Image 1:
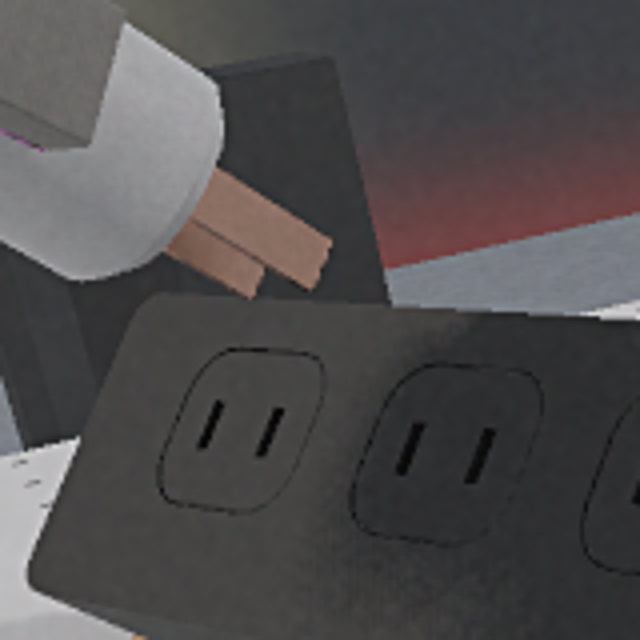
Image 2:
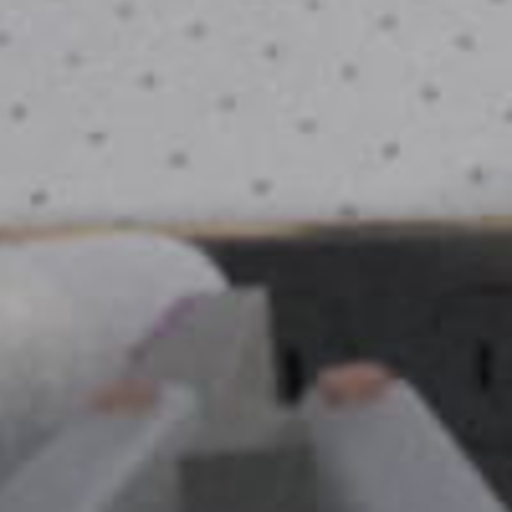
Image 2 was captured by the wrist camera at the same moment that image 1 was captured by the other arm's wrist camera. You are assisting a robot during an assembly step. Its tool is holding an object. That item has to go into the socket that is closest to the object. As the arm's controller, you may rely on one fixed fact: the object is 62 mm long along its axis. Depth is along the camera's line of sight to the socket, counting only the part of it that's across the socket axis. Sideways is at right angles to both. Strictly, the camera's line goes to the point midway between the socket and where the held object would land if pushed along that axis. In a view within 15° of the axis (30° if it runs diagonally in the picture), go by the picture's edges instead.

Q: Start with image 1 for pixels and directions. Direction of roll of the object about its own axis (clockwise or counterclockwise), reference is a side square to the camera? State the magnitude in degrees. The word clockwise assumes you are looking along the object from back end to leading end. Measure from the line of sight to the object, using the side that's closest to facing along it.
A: 20.4 degrees counterclockwise

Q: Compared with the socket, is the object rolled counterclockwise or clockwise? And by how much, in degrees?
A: 2.6 degrees counterclockwise

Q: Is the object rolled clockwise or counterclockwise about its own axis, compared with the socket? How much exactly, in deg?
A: 2.6 degrees counterclockwise

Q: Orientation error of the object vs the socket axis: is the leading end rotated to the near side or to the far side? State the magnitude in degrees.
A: 7.9 degrees to the near side

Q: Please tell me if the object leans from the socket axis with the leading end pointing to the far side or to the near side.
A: near side

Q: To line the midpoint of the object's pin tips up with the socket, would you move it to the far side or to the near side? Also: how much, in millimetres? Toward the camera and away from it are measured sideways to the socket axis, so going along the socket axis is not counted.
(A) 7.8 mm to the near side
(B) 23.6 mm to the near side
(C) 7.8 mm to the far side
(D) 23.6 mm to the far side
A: A

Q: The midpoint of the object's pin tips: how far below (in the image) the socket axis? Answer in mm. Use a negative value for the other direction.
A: -8.4

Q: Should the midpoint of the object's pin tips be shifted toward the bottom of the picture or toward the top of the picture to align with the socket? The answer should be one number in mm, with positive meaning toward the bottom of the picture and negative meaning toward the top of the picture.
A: 8.4

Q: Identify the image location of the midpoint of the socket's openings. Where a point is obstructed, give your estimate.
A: (444, 452)

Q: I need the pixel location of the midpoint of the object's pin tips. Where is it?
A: (290, 272)

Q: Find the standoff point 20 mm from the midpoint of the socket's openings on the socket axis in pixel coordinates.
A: (320, 378)

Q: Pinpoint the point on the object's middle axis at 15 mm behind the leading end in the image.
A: (176, 202)

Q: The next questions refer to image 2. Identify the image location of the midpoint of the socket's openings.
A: (249, 375)

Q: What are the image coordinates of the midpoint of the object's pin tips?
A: (179, 326)

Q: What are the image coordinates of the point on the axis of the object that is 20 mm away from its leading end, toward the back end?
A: (119, 344)

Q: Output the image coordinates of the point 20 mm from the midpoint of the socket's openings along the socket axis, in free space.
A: (226, 400)

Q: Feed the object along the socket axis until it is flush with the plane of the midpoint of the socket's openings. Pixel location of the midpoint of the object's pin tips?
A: (214, 303)

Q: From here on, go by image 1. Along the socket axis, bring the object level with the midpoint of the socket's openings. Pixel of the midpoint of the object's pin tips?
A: (447, 372)

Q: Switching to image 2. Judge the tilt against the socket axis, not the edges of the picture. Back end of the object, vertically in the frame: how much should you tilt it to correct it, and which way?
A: 1.5°, down
